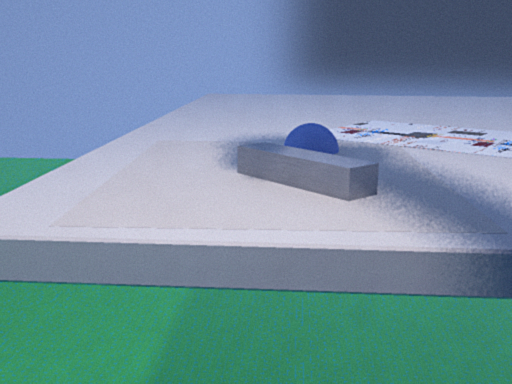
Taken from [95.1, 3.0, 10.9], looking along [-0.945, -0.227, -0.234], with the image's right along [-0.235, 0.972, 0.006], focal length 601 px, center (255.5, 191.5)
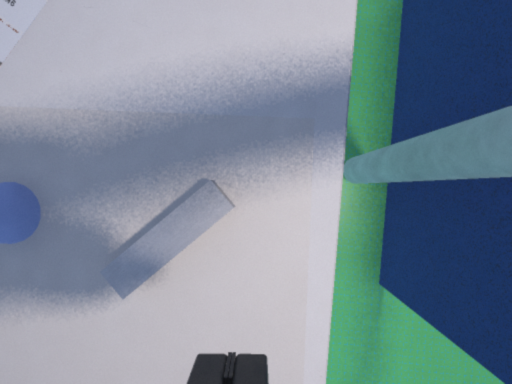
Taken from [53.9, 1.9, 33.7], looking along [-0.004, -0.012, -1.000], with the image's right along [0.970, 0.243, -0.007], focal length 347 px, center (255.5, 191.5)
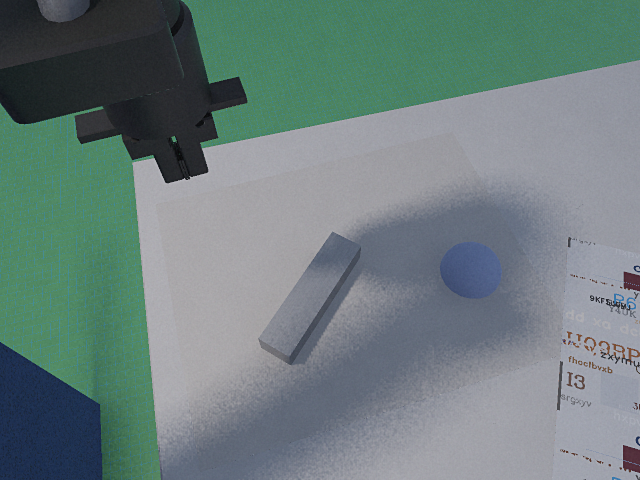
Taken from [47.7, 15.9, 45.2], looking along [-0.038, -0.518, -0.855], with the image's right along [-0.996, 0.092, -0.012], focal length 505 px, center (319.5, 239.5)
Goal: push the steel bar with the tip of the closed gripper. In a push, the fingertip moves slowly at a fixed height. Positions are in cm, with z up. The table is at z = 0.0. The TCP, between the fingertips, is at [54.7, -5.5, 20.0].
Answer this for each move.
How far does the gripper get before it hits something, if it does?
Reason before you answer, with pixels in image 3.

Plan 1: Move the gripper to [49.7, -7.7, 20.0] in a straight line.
Path of the gripper's tip: [185, 170] to [261, 138]
Height above the table: 20.0 cm to 20.0 cm
Nothing is in the way.
Answer: All the way
